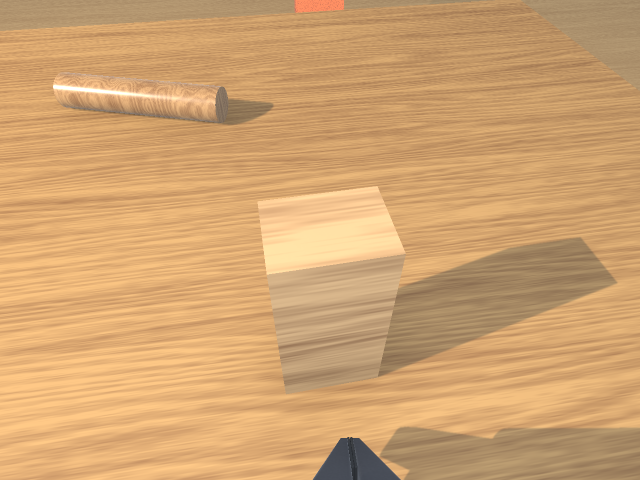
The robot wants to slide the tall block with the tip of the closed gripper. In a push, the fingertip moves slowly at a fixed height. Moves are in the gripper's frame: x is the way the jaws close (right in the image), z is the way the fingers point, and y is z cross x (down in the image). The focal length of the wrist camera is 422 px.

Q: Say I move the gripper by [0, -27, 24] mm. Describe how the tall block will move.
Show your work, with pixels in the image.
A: The push goes from [349, 450] to [346, 355].
In the image, it goes mostly up.
The center of mass is at [326, 302]. Projected to the push's height, it's at [325, 339].
The push's line passes right of the center of mass.
Pushing up, right of the center of mass, turns it counterclockwise.
Answer: It slides, and turns counterclockwise by about 15° (seen from above).
